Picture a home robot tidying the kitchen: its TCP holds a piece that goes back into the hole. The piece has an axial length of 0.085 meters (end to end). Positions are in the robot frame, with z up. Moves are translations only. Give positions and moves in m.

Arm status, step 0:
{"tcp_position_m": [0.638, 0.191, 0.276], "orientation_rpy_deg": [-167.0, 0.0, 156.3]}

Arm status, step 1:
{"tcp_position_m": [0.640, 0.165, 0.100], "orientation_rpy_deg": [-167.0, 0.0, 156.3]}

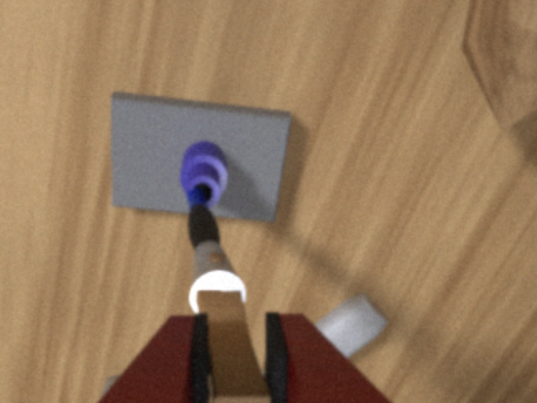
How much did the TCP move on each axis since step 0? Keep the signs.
[0.002, -0.026, -0.176]

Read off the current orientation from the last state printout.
[-167.0, 0.0, 156.3]
